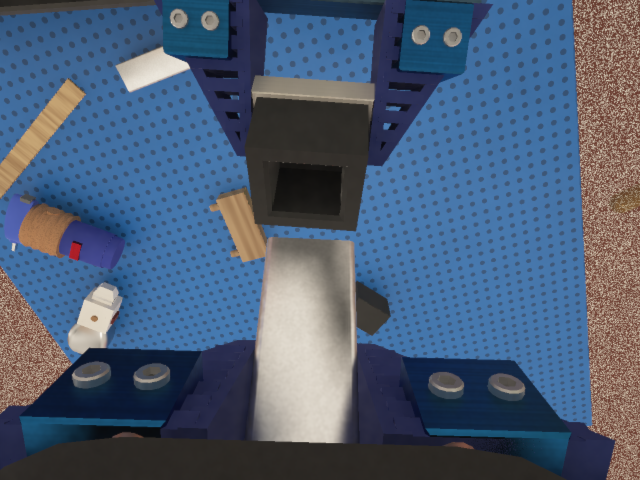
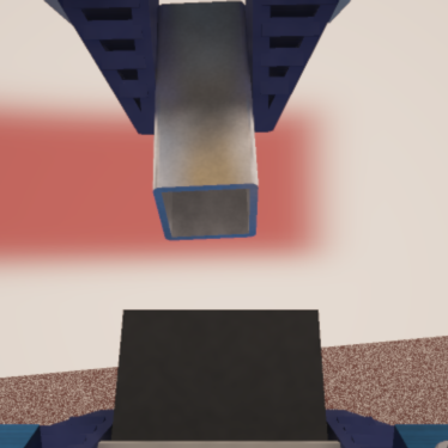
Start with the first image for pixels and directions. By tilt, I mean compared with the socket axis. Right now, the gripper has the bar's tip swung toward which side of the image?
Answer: Left
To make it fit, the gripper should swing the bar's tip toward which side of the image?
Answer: Right
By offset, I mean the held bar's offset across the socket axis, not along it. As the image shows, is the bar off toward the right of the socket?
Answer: Yes
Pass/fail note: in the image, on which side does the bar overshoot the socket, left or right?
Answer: Right
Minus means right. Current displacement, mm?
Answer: -2.9 mm
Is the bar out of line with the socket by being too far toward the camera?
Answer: Yes
